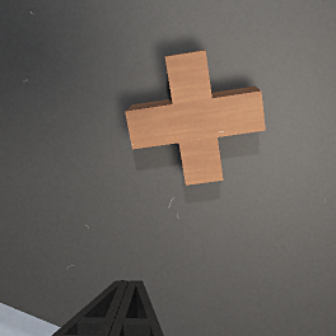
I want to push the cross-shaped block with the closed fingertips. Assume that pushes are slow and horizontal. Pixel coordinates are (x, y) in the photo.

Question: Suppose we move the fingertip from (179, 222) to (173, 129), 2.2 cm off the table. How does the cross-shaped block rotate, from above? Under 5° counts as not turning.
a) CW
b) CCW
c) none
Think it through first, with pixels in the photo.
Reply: In the photo, it goes mostly up.
The center of mass is at (195, 116).
The push's line passes left of the center of mass.
Pushing up, left of the center of mass, turns it clockwise.
Answer: a
